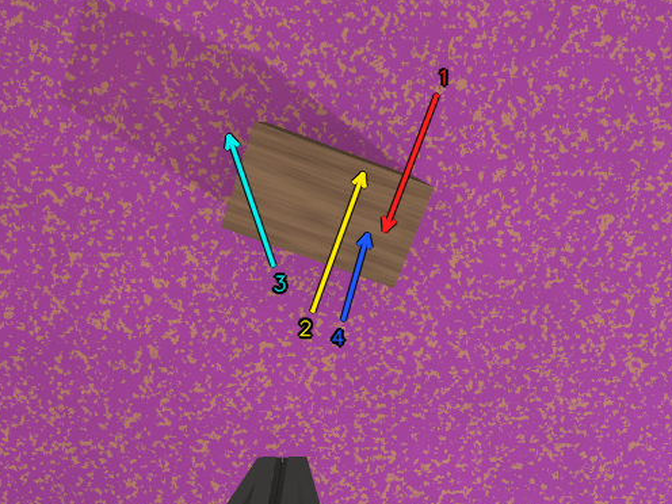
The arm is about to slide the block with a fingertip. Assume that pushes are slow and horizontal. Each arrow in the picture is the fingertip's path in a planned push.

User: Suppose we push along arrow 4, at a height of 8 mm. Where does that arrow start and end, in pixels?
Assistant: From (343, 319) to (367, 234)

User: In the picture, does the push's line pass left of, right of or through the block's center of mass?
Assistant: Right of it

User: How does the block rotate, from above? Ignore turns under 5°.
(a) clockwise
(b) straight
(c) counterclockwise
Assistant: c
